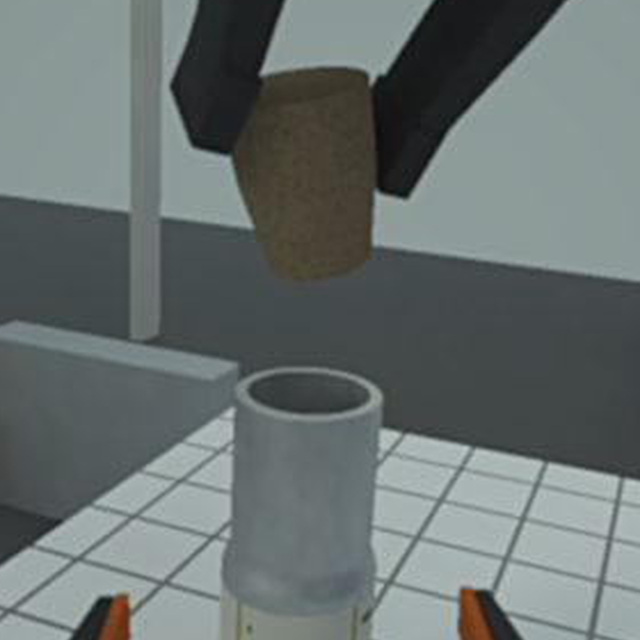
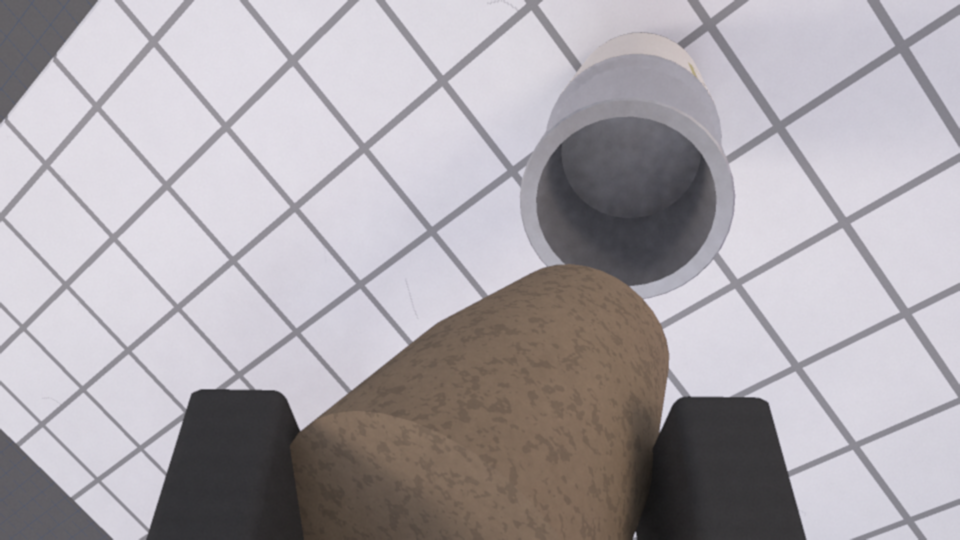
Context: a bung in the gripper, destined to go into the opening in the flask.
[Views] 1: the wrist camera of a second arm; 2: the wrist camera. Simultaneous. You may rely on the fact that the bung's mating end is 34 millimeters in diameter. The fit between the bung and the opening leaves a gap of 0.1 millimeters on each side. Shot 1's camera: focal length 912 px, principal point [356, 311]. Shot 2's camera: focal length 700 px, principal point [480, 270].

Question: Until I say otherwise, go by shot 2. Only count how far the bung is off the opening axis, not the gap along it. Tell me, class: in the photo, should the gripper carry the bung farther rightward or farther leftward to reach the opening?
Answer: It should carry it farther rightward.

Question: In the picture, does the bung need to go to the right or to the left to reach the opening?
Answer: It needs to go to the right.

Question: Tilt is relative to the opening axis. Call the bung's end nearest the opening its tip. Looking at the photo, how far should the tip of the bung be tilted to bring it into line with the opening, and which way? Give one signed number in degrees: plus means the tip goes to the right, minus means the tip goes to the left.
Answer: -15°

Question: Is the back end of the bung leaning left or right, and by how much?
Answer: Left, 15°

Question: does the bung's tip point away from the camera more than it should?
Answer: no

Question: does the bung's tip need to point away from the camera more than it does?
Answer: yes

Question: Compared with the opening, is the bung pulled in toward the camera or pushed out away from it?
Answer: Pushed out

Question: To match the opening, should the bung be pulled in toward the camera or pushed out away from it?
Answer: Pulled in
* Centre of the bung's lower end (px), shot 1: [320, 258]
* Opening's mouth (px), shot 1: [309, 391]
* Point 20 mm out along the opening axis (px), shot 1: [313, 322]
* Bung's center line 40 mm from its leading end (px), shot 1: [295, 102]
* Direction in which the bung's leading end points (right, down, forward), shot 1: [0.13, 0.88, 0.45]
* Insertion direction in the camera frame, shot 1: [-0.07, 0.96, 0.26]
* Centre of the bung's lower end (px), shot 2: [581, 344]
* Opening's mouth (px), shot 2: [623, 205]
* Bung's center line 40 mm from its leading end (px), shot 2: [443, 535]
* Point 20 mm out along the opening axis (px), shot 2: [619, 241]
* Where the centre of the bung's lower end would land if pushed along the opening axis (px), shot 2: [599, 249]
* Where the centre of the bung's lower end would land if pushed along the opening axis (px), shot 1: [311, 405]

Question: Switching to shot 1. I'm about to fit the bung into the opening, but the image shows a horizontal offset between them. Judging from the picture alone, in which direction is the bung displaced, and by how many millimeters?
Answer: Right, 1.0 mm.

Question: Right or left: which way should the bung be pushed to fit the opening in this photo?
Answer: It should be pushed to the left.
